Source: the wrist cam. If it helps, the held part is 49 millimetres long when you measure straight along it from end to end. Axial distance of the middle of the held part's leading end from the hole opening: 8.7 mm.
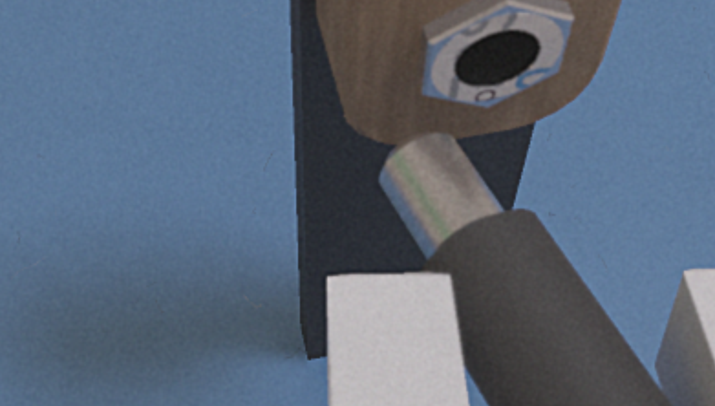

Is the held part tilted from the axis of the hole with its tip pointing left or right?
Left

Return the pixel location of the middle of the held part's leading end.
(411, 152)

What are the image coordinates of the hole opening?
(497, 59)

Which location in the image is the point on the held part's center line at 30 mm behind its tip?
(566, 388)

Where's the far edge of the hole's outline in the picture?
(504, 83)

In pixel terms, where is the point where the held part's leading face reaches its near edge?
(405, 139)

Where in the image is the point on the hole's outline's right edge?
(540, 43)

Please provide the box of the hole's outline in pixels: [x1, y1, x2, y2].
[453, 29, 540, 87]

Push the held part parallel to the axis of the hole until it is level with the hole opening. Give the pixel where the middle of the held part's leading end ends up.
(391, 91)
